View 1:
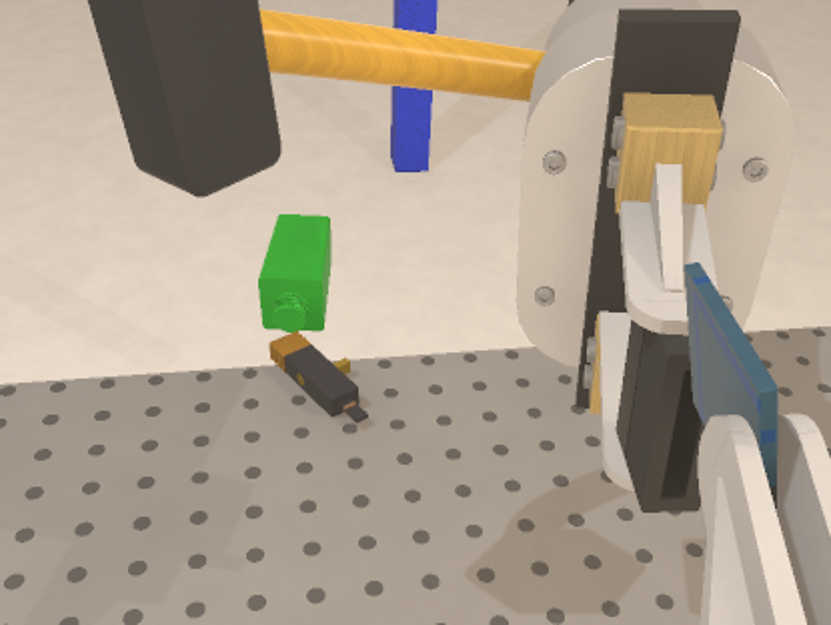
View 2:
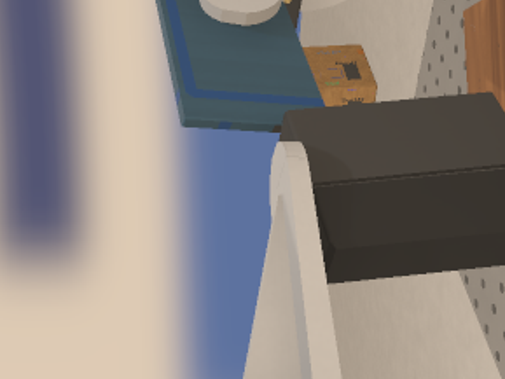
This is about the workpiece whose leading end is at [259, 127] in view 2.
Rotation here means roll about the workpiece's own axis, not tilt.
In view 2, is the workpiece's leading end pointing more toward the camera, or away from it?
Toward

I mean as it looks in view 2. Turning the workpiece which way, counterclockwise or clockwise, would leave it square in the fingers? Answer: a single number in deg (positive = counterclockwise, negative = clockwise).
12.7

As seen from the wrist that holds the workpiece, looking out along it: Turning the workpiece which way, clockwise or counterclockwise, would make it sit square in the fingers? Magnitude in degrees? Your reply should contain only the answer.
Clockwise, 12.7 degrees
